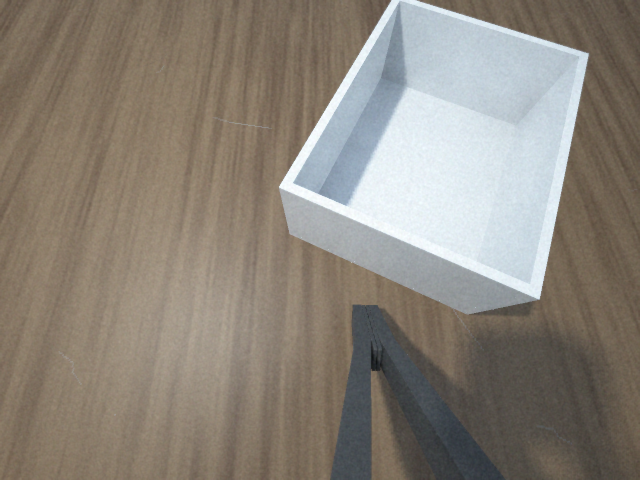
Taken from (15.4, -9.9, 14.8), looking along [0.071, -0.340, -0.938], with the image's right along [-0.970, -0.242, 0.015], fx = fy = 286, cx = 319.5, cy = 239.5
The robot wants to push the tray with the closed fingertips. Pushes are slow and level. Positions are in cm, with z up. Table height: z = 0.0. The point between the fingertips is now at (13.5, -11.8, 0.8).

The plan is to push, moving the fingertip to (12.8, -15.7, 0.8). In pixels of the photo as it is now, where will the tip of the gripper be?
(390, 243)

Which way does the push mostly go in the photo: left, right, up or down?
up

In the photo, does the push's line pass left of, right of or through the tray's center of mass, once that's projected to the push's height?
Through it

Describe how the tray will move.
It slides along with almost no turn.

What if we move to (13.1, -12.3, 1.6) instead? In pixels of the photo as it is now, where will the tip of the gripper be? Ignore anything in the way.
(375, 304)

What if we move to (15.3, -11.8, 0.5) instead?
(326, 305)

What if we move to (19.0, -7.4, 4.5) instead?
(185, 397)
